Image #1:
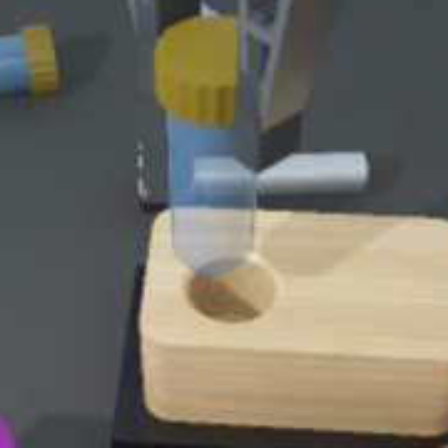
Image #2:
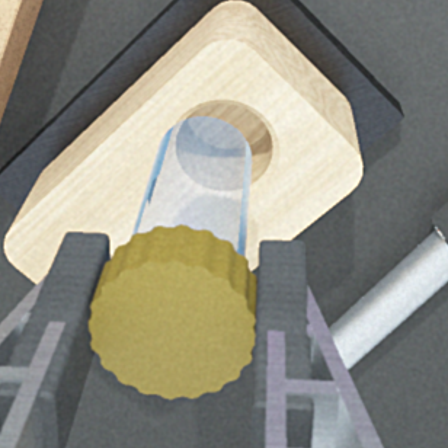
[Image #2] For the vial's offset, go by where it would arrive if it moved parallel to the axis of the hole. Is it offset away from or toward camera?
Toward
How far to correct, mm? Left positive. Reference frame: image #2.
-4.2 mm
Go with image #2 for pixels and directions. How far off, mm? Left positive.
4.2 mm
